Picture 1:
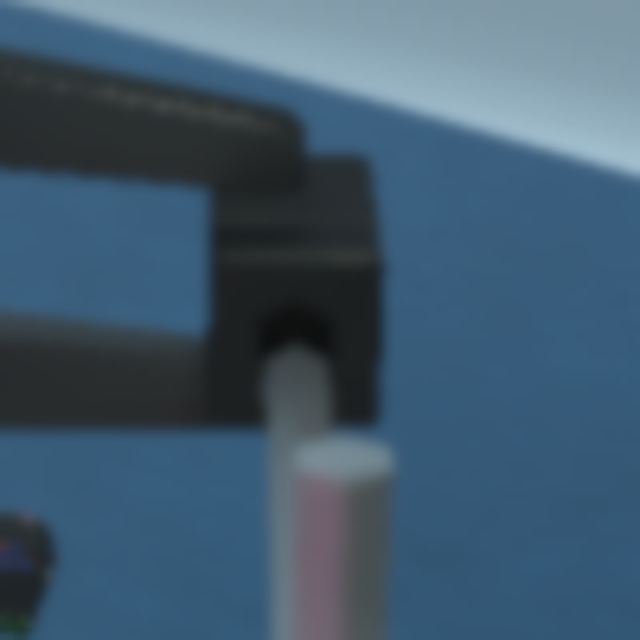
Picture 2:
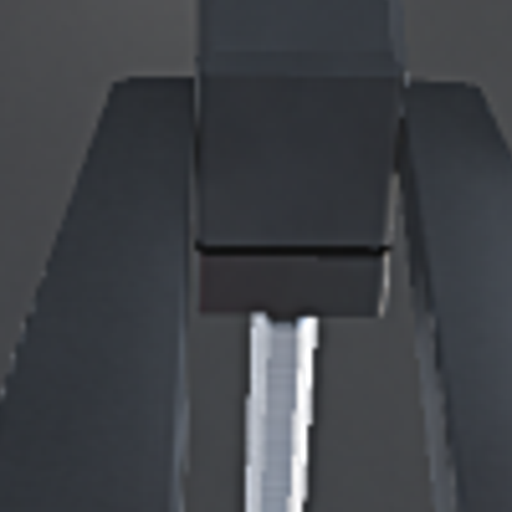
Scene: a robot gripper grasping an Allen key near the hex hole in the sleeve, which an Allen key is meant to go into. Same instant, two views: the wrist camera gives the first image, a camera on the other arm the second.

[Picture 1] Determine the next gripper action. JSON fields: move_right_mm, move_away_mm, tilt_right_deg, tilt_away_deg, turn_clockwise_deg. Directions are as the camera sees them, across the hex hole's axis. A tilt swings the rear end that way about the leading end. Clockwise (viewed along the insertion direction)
{"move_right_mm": 0.0, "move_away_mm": -0.1, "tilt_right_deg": 0, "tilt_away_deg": 0, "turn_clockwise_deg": 0}

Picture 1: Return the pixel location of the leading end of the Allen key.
(296, 375)

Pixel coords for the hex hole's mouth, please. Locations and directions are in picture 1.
(294, 344)

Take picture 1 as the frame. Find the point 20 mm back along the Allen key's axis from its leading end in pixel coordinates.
(302, 497)

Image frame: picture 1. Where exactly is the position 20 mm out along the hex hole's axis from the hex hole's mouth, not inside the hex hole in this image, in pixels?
(300, 458)

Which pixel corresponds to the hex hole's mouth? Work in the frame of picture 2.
(289, 254)

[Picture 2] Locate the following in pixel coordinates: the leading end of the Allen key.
(284, 305)

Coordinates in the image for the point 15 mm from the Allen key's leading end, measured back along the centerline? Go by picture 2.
(277, 434)

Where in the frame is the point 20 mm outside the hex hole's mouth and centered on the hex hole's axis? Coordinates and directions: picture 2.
(280, 430)

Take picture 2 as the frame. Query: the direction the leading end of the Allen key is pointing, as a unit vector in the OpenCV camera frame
[0.01, -0.78, -0.63]

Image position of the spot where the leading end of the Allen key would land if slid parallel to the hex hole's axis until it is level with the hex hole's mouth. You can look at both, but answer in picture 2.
(287, 254)

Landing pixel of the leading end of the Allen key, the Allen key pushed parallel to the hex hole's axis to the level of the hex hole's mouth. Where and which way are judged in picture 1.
(294, 346)
